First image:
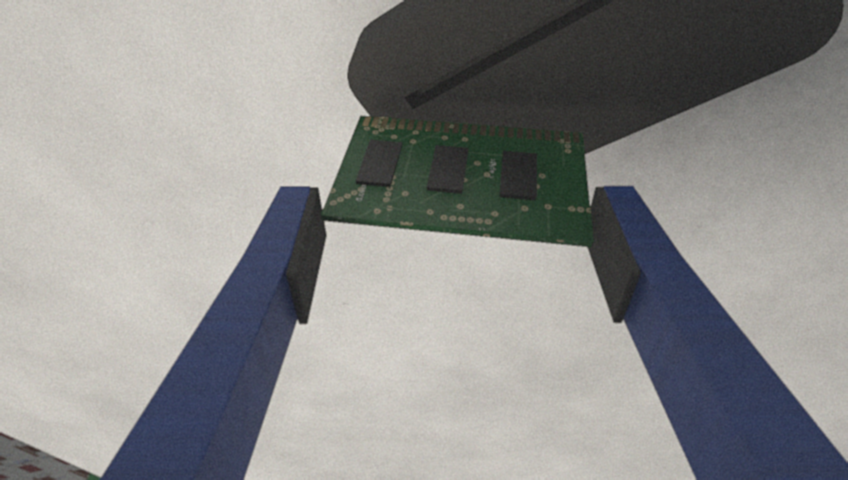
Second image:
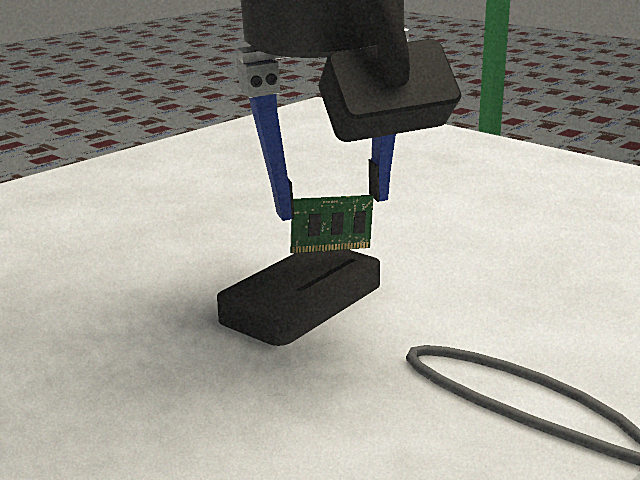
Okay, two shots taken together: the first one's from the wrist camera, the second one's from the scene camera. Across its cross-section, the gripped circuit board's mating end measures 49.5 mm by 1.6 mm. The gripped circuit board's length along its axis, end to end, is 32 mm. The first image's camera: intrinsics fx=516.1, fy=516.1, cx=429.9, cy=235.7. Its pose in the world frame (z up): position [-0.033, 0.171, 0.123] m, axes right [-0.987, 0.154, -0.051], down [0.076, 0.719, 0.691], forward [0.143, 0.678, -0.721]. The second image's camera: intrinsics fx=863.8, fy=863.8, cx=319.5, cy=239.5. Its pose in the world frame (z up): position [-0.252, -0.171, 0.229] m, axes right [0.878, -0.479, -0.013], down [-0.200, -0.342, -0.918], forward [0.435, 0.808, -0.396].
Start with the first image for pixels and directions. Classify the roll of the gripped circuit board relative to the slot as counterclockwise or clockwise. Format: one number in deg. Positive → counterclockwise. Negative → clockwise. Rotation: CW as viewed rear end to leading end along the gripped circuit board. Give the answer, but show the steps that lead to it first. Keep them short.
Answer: Across its leading end, its midline runs from (362, 118) to (579, 134)
Matched to the slot, that would run from (383, 163) to (574, 80)
So it's rolled about 32° clockwise
Answer: -32

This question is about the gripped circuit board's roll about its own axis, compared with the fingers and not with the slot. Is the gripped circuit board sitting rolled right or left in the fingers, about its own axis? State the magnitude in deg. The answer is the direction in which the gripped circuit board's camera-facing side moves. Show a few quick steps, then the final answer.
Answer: Across its leading end, its midline runs from (362, 118) to (579, 134)
Square in the fingers, that would run from (362, 117) to (579, 135)
So it's rolled about 0°
Answer: 0°

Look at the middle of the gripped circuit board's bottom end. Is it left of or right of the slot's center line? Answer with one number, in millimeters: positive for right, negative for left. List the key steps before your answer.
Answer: Leading end at (469, 126), slot at (508, 48)
Gap along the axis ≈ 7.7 mm
Pushed straight in, it lands at (469, 108)
Its miss has a component of 43.2 px left
Scale that way ≈ 4.5 px/mm
Offset = 43.2 / 4.5 = 9.6 mm
Answer: -9.6

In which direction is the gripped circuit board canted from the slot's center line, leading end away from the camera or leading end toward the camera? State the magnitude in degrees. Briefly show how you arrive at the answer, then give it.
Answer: If it were straight, the gripped circuit board would be seen about 32° from end-on
It's seen about 36° from end-on
Its rear end leans 36 - 32 = 4° away from the camera, so its leading end points toward the camera
Answer: Toward, 4°

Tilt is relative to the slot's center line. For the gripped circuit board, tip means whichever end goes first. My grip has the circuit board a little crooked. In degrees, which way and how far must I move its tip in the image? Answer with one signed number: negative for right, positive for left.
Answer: 5°

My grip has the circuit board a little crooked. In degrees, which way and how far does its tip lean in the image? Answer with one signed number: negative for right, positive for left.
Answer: -5°

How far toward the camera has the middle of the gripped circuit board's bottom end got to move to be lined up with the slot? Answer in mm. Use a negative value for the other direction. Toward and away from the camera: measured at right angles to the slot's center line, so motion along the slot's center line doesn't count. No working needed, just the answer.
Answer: 13.4

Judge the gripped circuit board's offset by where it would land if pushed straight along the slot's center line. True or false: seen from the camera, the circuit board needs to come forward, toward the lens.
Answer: True
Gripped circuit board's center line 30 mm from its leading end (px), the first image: (454, 222)
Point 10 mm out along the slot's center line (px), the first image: (511, 70)
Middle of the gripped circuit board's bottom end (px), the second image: (330, 250)
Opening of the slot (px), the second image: (327, 274)
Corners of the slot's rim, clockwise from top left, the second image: (295, 289), (351, 258), (356, 260), (300, 291)
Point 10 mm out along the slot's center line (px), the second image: (326, 258)
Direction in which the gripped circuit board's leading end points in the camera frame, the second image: [-0.05, 0.95, 0.31]
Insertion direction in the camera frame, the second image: [0.01, 0.92, 0.40]
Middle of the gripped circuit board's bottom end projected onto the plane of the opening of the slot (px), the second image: (330, 262)

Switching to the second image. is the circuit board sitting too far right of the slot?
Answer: yes

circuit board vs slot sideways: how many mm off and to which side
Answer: 2.3 mm, right
